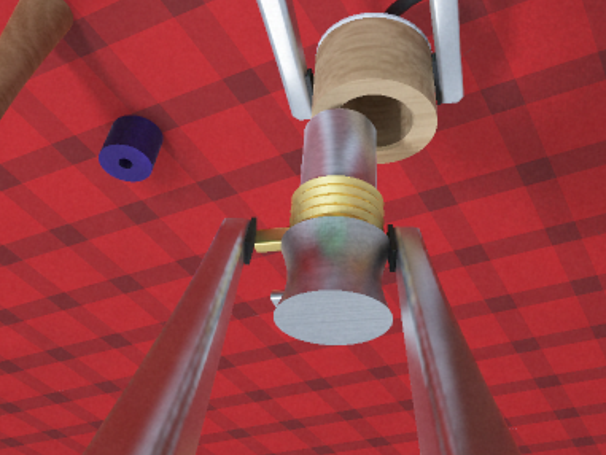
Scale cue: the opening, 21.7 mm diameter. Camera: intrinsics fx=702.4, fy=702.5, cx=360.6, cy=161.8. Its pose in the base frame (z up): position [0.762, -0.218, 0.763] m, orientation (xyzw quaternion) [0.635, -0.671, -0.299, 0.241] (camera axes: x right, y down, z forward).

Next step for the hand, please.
Move the held fitting 9.1 mm right and 4.3 mm away from the camera. Then push it straight in.
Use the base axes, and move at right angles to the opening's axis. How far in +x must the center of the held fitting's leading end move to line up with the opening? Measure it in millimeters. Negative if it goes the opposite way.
-5.1
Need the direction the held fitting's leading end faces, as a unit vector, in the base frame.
[0.10, 0.04, -0.99]
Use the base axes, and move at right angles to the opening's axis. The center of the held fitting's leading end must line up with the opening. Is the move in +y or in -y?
-y
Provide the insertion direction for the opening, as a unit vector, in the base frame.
[0.10, 0.04, -0.99]
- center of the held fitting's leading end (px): (340, 131)
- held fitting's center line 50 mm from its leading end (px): (333, 300)
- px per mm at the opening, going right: 3.6
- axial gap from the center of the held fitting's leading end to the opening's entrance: 6.8 mm
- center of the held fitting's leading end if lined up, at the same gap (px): (374, 142)
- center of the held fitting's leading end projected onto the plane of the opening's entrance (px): (341, 113)
